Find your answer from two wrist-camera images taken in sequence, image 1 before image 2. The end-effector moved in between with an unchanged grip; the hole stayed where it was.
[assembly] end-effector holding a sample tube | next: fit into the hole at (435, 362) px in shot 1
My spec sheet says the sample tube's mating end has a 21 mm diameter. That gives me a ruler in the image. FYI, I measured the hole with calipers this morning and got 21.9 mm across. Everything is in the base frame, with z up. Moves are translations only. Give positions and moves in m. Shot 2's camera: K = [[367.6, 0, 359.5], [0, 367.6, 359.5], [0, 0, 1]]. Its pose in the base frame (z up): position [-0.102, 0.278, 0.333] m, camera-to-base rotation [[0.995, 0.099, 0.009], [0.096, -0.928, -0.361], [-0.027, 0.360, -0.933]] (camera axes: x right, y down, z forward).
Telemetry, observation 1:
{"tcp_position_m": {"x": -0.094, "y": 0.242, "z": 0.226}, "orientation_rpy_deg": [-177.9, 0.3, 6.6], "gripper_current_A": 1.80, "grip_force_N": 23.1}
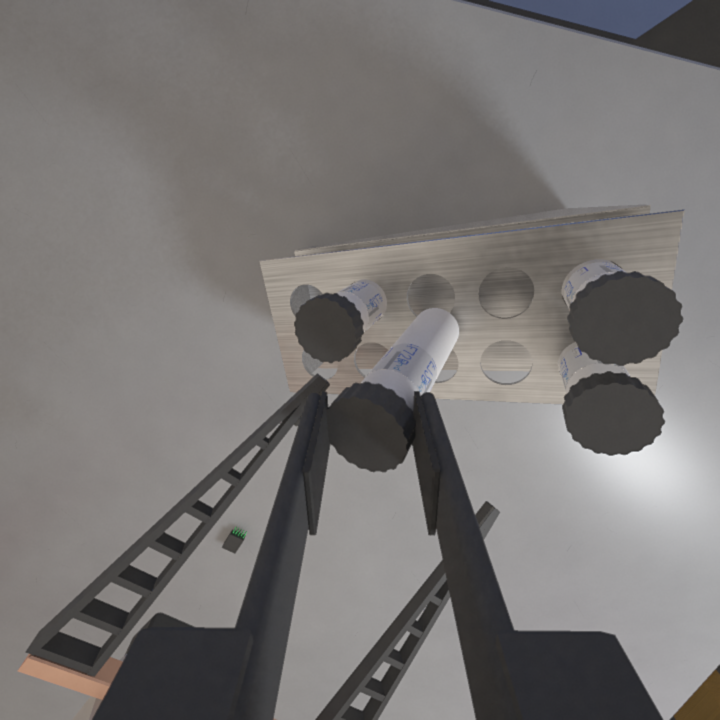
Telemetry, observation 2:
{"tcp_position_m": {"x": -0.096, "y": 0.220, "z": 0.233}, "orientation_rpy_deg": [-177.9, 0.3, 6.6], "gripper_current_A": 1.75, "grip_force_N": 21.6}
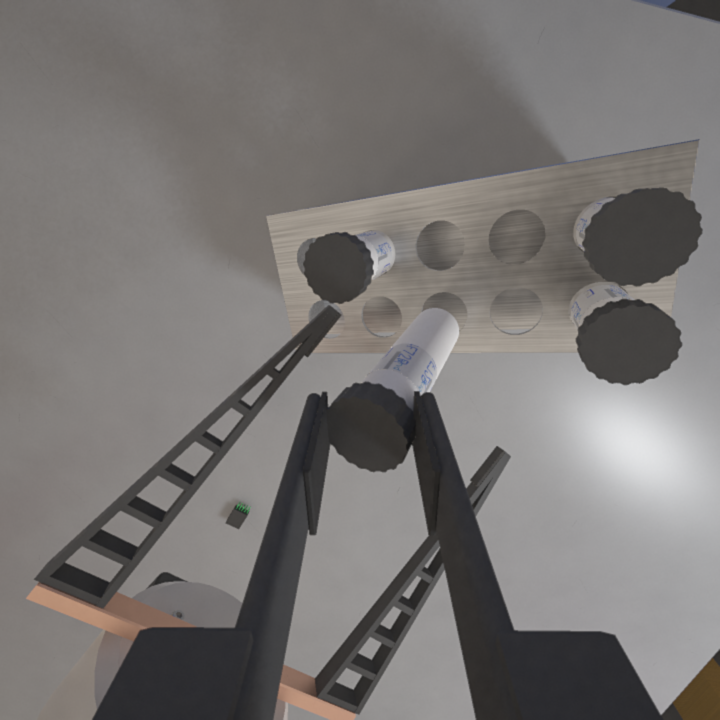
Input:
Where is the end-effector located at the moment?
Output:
{"x": -0.096, "y": 0.220, "z": 0.233}
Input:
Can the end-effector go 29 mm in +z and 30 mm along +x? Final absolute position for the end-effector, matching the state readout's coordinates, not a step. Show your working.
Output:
Now at {"x": -0.096, "y": 0.220, "z": 0.233}
Move by {"x": 0.030, "y": 0.000, "z": 0.029}
x: -0.096 + 0.030 = -0.066
y: 0.220 + 0.000 = 0.220
z: 0.233 + 0.029 = 0.262
Final answer: {"x": -0.066, "y": 0.220, "z": 0.262}
